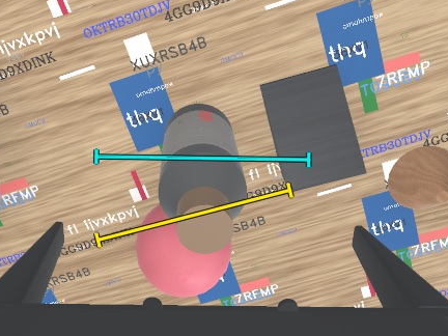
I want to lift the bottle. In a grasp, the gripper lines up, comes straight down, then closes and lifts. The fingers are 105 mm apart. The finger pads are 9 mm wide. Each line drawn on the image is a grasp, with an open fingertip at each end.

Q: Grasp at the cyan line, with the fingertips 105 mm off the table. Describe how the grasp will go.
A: The fingers miss it, and close on air.
